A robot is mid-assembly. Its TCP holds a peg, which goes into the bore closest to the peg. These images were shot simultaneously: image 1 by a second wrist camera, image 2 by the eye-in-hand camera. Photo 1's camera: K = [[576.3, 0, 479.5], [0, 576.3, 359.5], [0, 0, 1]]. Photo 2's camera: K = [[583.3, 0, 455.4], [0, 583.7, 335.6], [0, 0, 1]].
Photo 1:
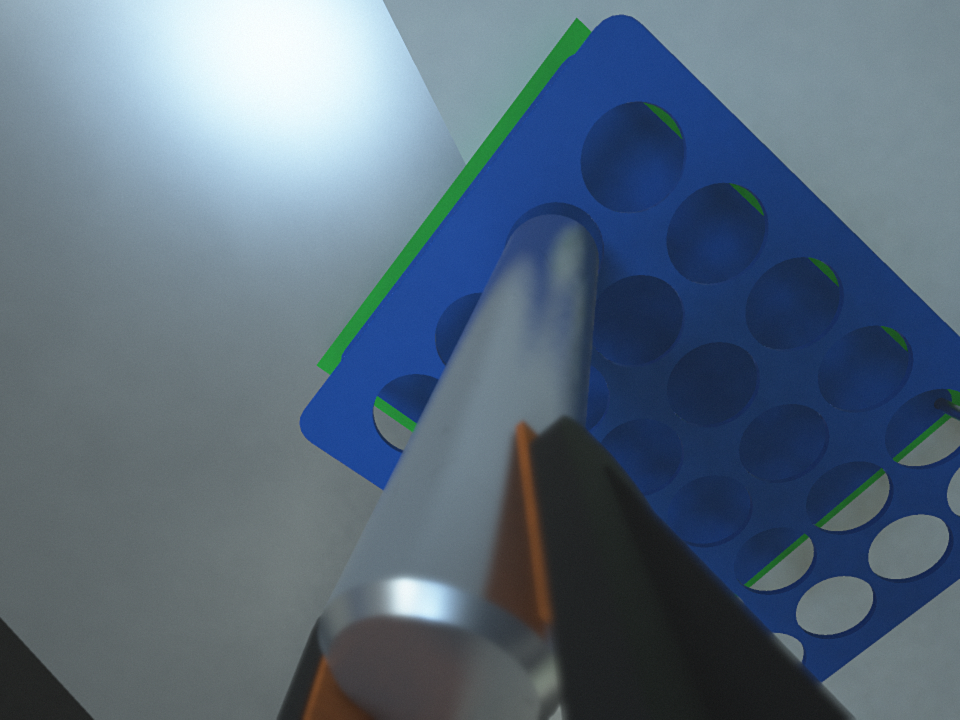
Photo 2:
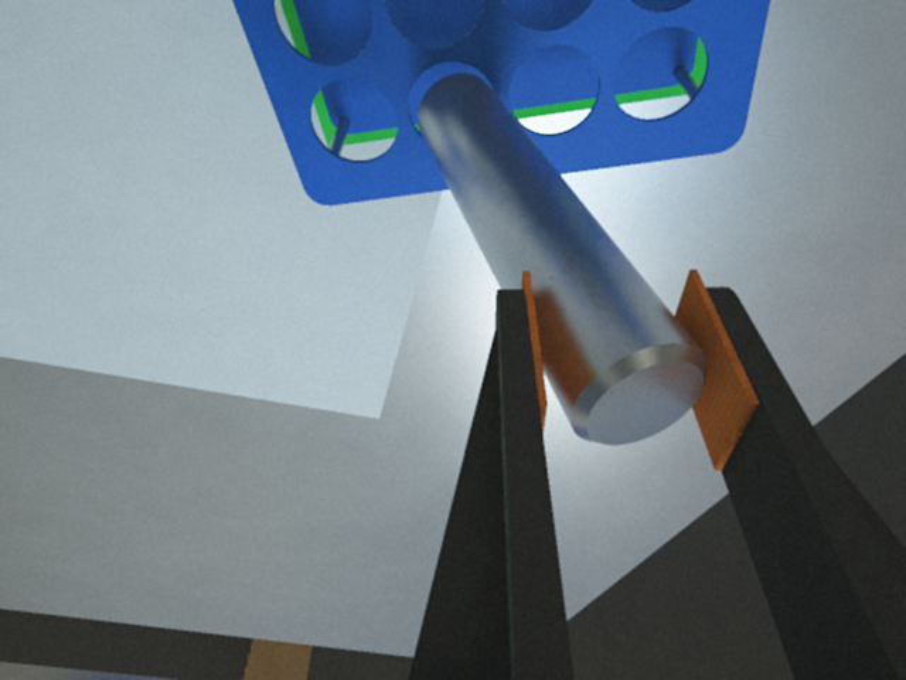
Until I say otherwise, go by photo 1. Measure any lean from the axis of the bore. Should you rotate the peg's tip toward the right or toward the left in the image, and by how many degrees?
Toward the left, 12°
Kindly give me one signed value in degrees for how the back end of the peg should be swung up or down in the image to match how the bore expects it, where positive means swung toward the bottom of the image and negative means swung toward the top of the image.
-11°
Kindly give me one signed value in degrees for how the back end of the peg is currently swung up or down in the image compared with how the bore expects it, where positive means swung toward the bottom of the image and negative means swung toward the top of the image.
+11°
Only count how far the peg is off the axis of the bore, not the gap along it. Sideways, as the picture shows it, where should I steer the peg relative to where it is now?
Further right
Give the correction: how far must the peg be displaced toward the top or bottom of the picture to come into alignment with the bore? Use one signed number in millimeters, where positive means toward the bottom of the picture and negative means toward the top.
-0.7 mm
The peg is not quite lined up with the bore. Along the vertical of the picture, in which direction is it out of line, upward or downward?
Downward
